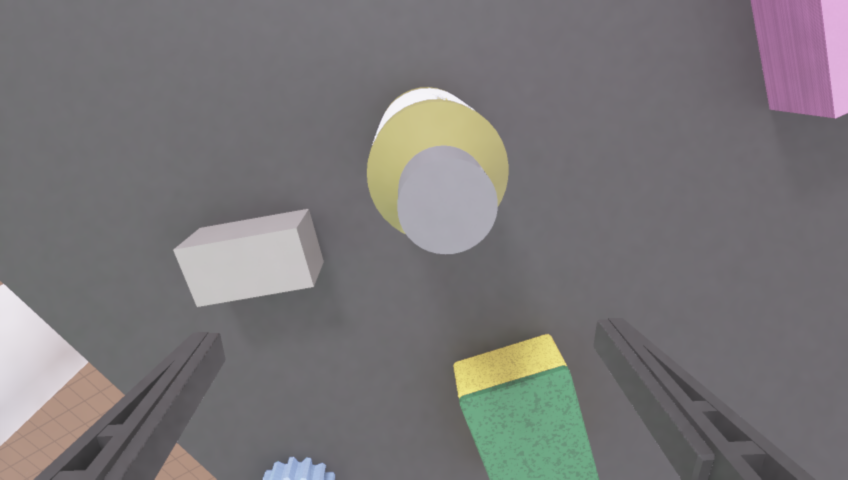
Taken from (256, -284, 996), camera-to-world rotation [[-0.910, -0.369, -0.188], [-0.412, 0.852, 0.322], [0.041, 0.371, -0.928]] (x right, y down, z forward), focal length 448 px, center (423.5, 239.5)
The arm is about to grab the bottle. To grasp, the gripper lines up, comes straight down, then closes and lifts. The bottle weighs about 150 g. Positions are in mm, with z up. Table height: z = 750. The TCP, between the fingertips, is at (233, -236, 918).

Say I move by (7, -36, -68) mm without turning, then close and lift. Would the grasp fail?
Yes.

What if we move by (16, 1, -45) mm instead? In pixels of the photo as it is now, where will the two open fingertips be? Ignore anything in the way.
(226, 240) and (487, 233)

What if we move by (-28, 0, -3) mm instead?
(355, 377) and (691, 364)

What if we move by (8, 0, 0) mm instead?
(185, 333) and (563, 320)

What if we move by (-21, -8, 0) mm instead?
(337, 351) and (698, 338)
